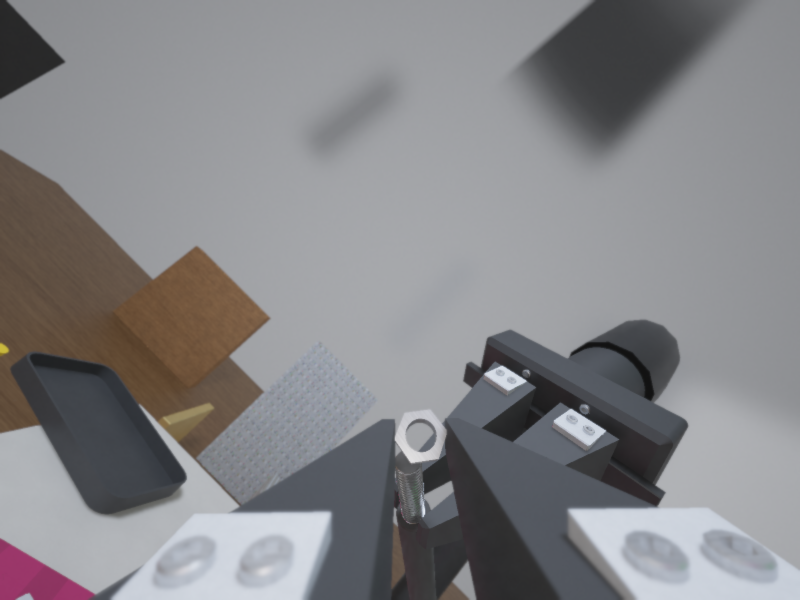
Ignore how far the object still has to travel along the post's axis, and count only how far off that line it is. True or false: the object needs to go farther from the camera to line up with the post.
False
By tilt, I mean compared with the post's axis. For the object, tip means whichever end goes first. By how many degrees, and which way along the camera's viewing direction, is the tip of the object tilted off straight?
30° away from the camera
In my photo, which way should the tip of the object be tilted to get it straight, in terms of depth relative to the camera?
Toward the camera
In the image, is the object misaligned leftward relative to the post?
No
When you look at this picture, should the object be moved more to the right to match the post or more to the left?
left
